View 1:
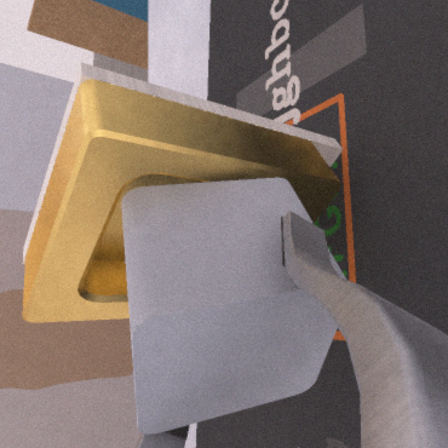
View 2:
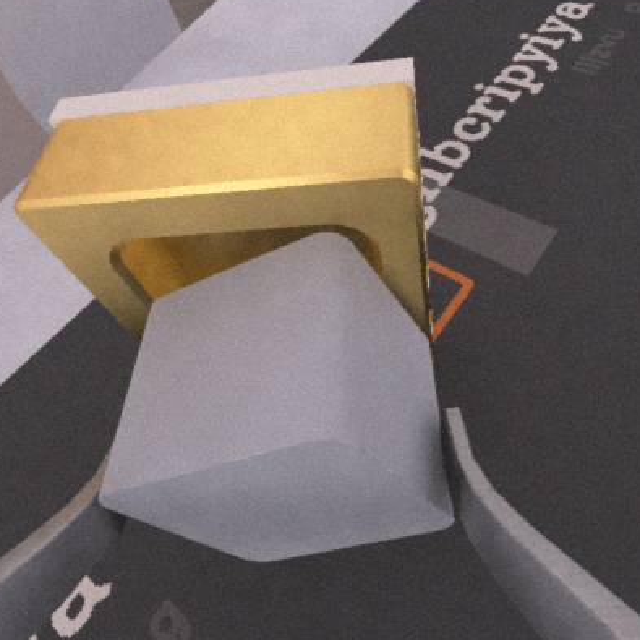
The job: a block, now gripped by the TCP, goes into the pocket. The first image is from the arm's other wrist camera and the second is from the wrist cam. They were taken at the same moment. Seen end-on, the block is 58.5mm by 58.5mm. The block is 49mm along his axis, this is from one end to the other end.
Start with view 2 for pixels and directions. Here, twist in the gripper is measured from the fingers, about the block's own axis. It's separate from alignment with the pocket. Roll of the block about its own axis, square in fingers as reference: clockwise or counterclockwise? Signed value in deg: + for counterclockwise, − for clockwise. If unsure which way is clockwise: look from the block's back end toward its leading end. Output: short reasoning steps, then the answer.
Across its leading end, its midline runs from [213, 357] to [393, 294]
Square in the fingers, that would run from [191, 332] to [403, 323]
So it's rolled about 26° counterclockwise
=> 26

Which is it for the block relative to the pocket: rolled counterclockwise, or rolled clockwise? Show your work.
Across its leading end, its midline runs from [213, 357] to [393, 294]
Matched to the pocket, that would run from [195, 339] to [403, 316]
So it's rolled about 20° counterclockwise
=> Counterclockwise

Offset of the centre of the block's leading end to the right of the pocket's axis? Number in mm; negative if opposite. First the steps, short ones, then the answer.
Leading end at [297, 328], pocket at [268, 309]
Gap along the axis ≈ 4.5 mm
Pushed straight in, it lands at [298, 314]
Its miss has a component of 31.2 px right
Scale that way ≈ 3.6 px/mm
Offset = 31.2 / 3.6 = 8.7 mm
=> 8.7

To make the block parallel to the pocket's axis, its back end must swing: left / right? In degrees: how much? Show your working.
Leading end at [297, 328]
30 mm back along its center line: [292, 430]
If it were straight, that would be at [286, 435]
The difference has a component of 5.0 px right
At about 4.15 px/mm, that's 5.0 / 4.15 = 1.2 mm
Its back end leans asin(1.2 / 30) = 2° that way, so its leading end points left
=> Left, 2°

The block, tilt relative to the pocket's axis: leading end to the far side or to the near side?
Far side

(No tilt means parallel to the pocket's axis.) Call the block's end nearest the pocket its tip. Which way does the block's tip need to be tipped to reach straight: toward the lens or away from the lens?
Toward the lens, by 6°.
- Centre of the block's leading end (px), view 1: [207, 244]
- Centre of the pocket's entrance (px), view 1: [188, 248]
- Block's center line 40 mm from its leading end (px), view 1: [234, 336]
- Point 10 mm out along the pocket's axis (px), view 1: [194, 269]
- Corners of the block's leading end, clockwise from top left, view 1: [120, 187], [293, 175], [269, 283], [128, 307]
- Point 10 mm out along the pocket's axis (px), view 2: [263, 341]
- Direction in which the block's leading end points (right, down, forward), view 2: [-0.03, -0.74, 0.67]
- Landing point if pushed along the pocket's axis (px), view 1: [205, 235]

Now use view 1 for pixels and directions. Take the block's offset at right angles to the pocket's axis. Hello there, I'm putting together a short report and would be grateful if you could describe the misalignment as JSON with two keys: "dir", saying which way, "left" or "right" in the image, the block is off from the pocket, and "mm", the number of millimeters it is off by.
{"dir": "right", "mm": 7.3}
